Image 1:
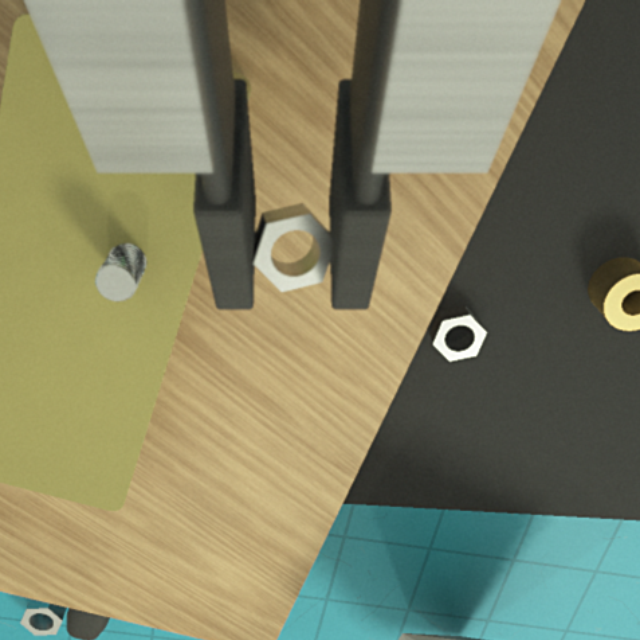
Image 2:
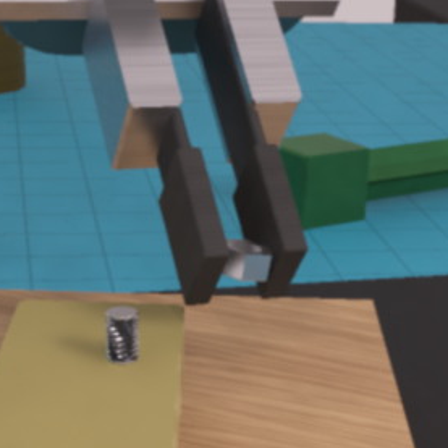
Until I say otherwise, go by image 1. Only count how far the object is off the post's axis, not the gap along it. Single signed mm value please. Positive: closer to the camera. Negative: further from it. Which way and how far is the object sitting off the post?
21
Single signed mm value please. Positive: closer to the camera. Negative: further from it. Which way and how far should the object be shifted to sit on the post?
-21
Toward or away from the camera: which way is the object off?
Toward the camera
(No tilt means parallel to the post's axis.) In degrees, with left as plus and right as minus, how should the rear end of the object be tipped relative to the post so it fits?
+8.9°
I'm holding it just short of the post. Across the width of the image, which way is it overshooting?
To the right.
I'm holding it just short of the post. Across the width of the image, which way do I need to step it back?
To the left.
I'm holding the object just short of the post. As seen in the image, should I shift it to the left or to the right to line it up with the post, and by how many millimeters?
To the left, 28 mm
